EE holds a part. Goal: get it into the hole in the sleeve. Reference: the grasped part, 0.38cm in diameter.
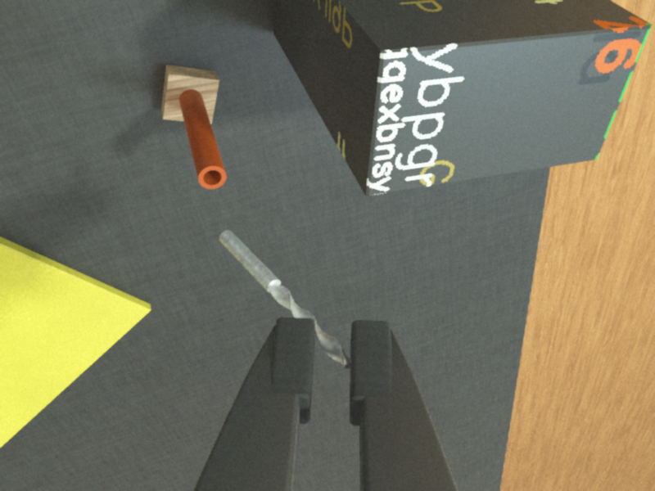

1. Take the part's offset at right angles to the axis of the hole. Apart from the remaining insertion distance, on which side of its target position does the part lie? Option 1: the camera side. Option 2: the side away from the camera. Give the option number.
1
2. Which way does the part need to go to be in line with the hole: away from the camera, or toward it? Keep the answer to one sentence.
It needs to go away from the camera.
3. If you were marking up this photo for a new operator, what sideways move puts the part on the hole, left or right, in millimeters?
Right, 0.8 mm
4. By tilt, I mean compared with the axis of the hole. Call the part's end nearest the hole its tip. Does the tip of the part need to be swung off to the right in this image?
Yes.
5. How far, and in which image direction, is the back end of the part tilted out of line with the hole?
20° to the right
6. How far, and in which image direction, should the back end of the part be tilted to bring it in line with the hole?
20° to the left
